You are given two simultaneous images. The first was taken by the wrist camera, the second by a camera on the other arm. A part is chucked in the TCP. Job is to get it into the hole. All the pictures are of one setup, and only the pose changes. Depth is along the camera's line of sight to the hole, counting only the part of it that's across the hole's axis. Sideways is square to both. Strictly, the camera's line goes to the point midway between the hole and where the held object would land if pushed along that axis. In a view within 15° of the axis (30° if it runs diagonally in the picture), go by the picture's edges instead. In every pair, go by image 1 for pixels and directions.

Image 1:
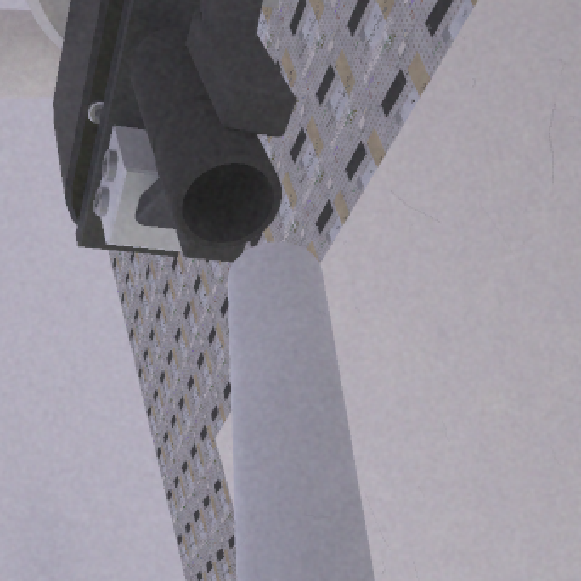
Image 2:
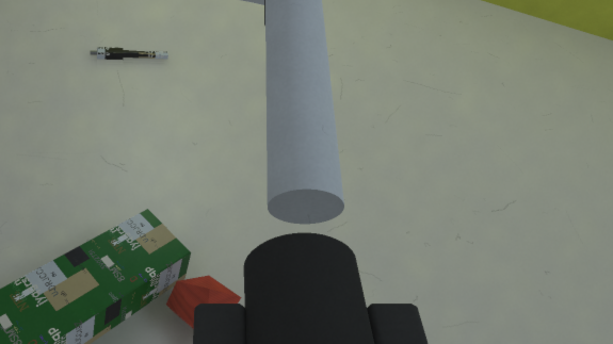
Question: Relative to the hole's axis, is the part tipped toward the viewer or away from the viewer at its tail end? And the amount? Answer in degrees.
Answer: 5 degrees toward
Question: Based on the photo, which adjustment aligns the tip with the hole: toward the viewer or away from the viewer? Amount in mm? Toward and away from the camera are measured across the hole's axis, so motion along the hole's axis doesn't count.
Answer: 4.9 mm toward
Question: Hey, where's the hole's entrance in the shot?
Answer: (228, 204)

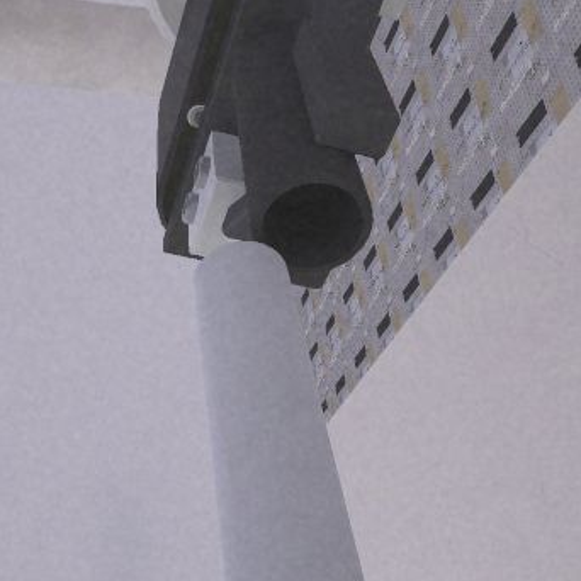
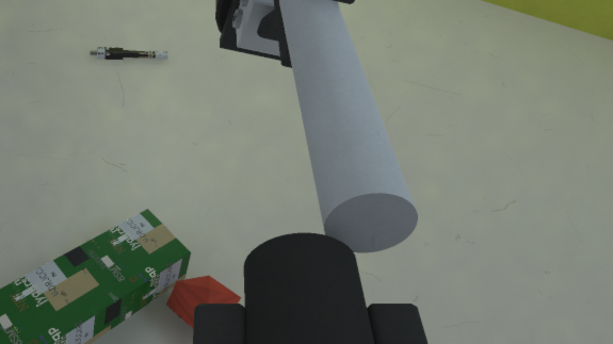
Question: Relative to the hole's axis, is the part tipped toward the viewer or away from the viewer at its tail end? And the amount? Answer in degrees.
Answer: 1 degree away
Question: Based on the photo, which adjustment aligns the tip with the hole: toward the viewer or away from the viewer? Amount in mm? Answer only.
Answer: 5.3 mm toward
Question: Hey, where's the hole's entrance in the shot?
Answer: (312, 226)

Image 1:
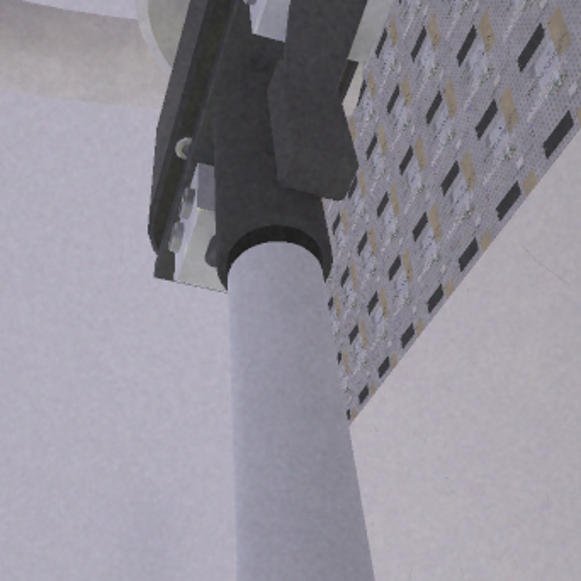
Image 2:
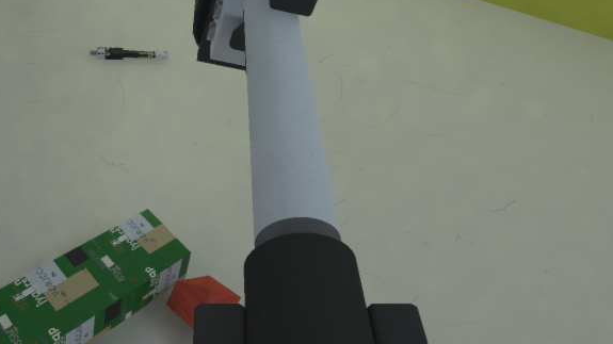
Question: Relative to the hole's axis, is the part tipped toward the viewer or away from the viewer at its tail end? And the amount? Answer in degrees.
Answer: 0 degrees
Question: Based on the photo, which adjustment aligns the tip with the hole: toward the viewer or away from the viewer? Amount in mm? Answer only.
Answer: 0.0 mm
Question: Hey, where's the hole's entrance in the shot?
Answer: (274, 265)
